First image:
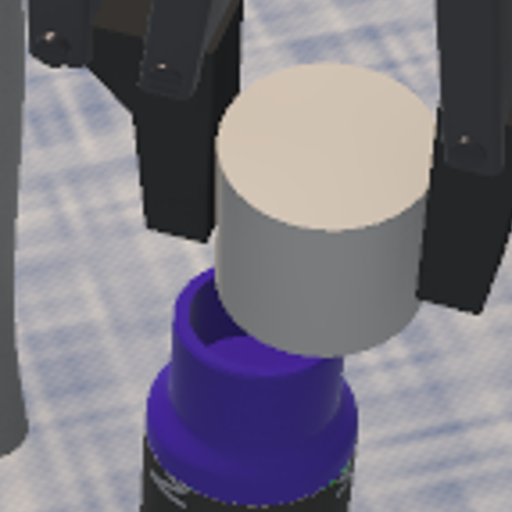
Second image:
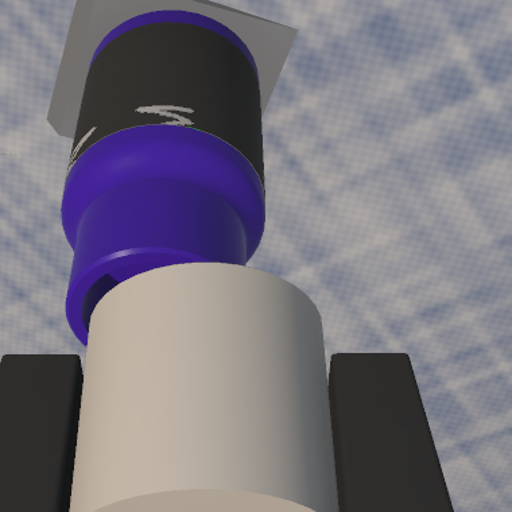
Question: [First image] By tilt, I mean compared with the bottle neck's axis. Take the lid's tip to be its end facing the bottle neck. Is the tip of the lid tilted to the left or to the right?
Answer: The tip is tilted to the right.
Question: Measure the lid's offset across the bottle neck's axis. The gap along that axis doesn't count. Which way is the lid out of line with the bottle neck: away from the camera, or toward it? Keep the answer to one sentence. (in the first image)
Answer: It is out of line away from the camera.
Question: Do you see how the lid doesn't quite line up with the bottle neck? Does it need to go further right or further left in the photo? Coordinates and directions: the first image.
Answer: It needs to go further left.
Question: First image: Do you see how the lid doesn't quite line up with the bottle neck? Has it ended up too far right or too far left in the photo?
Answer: It's ended up too far right.
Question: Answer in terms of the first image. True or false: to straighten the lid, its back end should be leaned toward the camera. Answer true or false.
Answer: false
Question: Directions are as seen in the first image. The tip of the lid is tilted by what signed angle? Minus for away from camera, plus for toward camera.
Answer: -8.3°
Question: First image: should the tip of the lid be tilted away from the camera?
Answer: no
